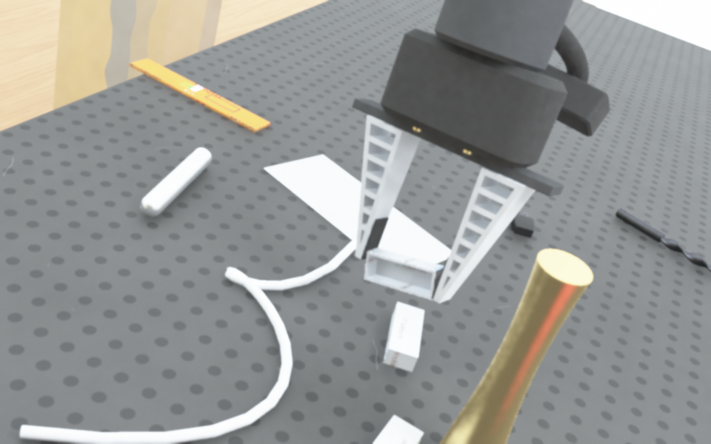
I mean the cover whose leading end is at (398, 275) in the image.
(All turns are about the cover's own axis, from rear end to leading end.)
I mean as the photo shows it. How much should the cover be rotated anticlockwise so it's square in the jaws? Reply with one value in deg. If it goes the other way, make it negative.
-13

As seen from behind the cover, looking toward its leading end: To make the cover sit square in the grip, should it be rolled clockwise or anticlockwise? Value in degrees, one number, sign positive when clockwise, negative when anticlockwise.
-13
